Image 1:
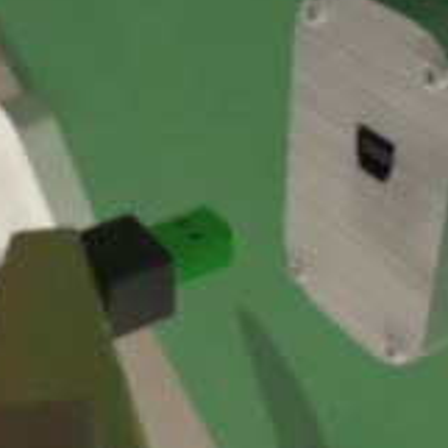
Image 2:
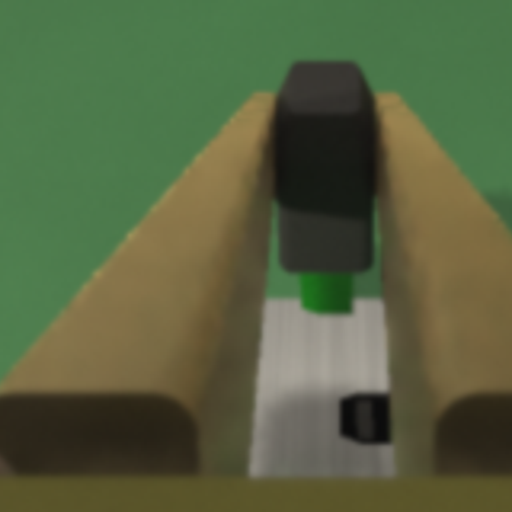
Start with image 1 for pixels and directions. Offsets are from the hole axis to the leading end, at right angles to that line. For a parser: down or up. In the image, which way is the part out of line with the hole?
down

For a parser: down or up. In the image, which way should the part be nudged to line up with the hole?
up

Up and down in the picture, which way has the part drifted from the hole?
Down

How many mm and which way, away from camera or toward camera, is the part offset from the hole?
5.2 mm away from the camera.

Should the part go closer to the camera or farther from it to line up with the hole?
Closer

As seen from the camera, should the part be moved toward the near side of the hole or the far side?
near
